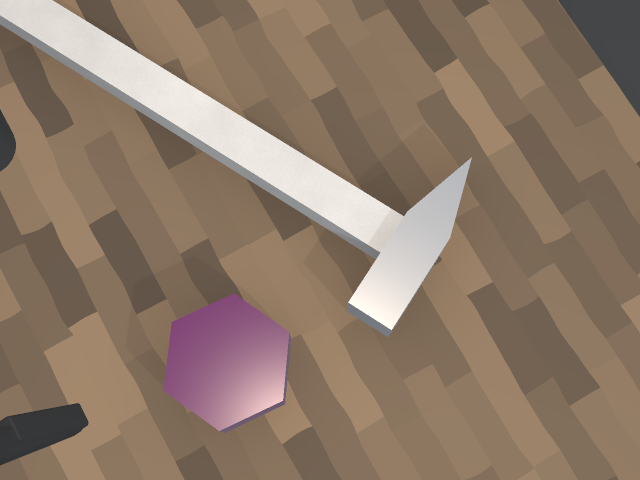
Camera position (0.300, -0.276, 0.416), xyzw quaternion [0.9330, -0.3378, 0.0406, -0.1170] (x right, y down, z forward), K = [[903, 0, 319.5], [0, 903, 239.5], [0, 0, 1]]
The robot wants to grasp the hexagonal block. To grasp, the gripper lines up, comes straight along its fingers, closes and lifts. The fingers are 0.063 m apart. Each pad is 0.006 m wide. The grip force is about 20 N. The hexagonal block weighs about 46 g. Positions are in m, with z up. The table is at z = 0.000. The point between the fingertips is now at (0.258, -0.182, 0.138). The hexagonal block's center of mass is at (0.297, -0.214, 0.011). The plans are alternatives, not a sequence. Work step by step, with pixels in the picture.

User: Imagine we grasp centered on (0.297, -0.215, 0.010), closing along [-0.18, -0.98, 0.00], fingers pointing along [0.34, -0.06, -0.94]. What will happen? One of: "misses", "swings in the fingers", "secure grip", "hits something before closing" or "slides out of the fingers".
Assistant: Open fingertips: (198, 305) and (264, 428)
Their height above the table: 0.010 m
Way in: clear.
The fingers overlap it by 0.014 m from their tips.
Width at the pads: 0.052 m
Once gripped, the pads press on it head-on.
Weight: about 46 g
Center of mass: (229, 363)
The pads can hold that.
Answer: secure grip

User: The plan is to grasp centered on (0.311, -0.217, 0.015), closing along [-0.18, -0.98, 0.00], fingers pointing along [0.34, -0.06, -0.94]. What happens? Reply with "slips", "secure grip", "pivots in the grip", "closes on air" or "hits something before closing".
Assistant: Open fingertips: (222, 288) and (290, 411)
Their height above the table: 0.015 m
Way in: clear.
The fingers overlap it by 0.008 m from their tips.
Width at the pads: 0.052 m
Once gripped, the pads press on it head-on.
Weight: about 46 g
Center of mass: (229, 363)
The pads can hold that.
Answer: secure grip

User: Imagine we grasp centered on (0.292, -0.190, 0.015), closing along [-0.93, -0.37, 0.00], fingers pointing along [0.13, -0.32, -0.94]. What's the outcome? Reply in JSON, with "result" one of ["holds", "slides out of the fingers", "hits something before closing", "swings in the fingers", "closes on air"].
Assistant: Open fingertips: (149, 390) and (220, 267)
Their height above the table: 0.015 m
Way in: clear.
The fingers overlap it by 0.008 m from their tips.
They meet a corner or a slope.
That's too steep for friction to hold.
Answer: {"result": "slides out of the fingers"}

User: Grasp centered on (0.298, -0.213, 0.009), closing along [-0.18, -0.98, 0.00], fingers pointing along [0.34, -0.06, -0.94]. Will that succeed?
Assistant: Open fingertips: (196, 301) and (262, 423)
Their height above the table: 0.009 m
Way in: clear.
The fingers overlap it by 0.015 m from their tips.
Width at the pads: 0.052 m
Once gripped, the pads press on it head-on.
Weight: about 46 g
Center of mass: (229, 363)
The pads can hold that.
Answer: Yes.
